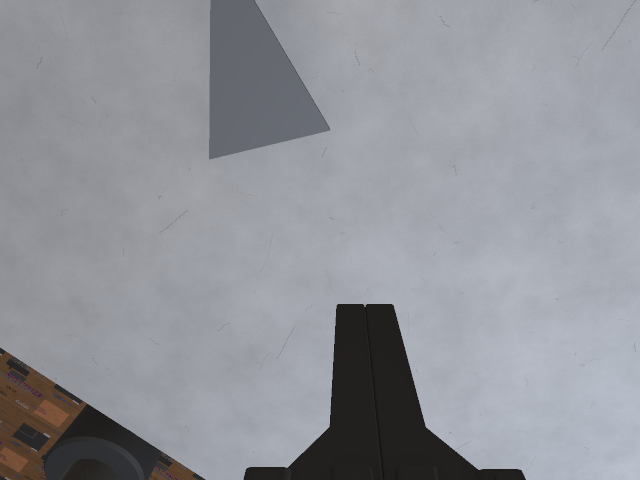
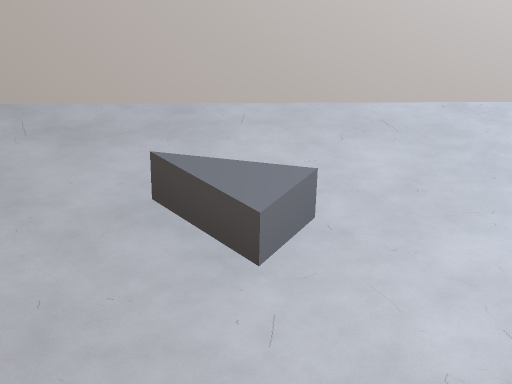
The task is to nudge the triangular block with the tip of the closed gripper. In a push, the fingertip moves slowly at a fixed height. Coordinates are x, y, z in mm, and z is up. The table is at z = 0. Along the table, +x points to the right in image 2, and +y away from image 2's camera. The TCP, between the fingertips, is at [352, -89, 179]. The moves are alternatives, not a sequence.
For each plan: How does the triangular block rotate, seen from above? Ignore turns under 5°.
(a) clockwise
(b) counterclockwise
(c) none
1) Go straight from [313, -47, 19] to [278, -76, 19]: a
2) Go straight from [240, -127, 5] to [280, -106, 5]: b
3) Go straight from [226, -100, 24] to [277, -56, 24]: a
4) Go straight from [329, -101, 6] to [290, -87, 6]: c
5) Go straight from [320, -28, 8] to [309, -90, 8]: a
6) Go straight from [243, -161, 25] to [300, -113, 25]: b
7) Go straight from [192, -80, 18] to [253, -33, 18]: a
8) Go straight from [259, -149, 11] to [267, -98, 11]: b
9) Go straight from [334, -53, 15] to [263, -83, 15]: a
